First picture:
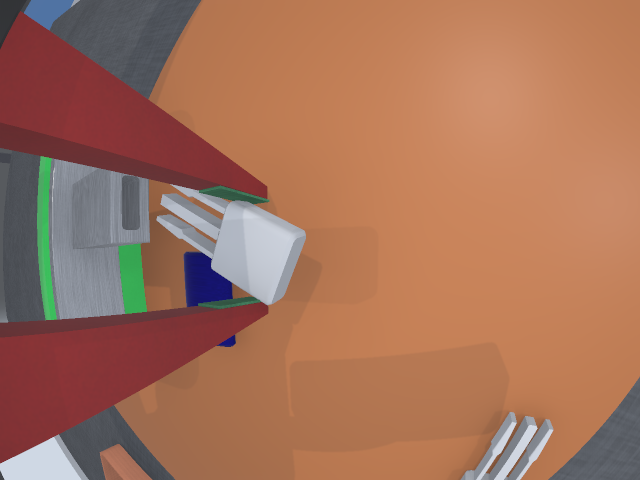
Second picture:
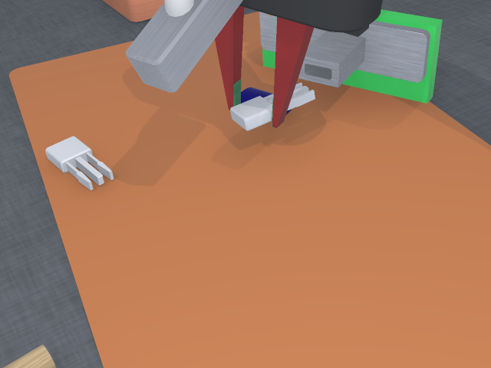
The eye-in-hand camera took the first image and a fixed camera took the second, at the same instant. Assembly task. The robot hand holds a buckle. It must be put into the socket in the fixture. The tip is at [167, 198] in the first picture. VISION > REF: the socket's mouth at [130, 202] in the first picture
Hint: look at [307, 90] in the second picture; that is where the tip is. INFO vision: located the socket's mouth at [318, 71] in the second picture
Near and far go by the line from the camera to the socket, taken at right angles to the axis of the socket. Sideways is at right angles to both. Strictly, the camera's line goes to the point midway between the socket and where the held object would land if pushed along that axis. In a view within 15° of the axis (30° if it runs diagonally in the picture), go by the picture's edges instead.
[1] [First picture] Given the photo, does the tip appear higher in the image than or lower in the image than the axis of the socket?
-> Lower
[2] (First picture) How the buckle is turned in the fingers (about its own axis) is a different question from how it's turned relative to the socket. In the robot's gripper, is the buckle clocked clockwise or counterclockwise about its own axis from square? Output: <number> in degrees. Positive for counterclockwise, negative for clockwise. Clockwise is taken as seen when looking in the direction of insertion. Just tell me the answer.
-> +14
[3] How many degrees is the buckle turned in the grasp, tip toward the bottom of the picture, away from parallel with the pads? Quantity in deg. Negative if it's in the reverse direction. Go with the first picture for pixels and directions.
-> -28
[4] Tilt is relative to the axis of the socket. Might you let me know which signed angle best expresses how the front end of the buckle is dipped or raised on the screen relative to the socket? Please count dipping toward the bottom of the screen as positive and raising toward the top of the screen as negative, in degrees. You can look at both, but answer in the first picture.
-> -30°
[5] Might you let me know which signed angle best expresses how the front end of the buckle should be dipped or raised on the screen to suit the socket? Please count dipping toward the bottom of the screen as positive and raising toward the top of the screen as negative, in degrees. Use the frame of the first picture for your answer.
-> +30°
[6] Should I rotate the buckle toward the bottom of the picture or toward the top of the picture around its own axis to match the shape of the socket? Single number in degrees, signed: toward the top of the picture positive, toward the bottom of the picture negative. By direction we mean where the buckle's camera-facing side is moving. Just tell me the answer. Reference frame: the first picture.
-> +7
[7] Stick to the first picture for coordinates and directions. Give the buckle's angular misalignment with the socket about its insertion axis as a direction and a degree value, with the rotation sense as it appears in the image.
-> anticlockwise 7 deg
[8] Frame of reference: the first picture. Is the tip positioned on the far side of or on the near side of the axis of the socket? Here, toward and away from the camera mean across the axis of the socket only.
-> Far side
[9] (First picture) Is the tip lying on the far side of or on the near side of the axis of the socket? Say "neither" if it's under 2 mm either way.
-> Far side
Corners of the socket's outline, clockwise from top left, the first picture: [122, 174], [139, 177], [140, 229], [122, 229]
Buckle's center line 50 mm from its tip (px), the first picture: [286, 269]
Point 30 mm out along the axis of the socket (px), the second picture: [295, 92]
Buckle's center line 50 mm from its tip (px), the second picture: [238, 119]
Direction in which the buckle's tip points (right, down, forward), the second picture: [0.87, -0.39, 0.30]
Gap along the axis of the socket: 13.8 mm
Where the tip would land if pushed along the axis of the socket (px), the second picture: [317, 81]
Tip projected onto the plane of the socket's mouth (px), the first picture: [146, 204]
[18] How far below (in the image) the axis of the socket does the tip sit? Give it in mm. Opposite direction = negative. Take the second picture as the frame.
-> +4.3
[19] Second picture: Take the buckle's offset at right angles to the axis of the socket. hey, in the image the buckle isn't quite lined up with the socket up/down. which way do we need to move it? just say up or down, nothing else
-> up
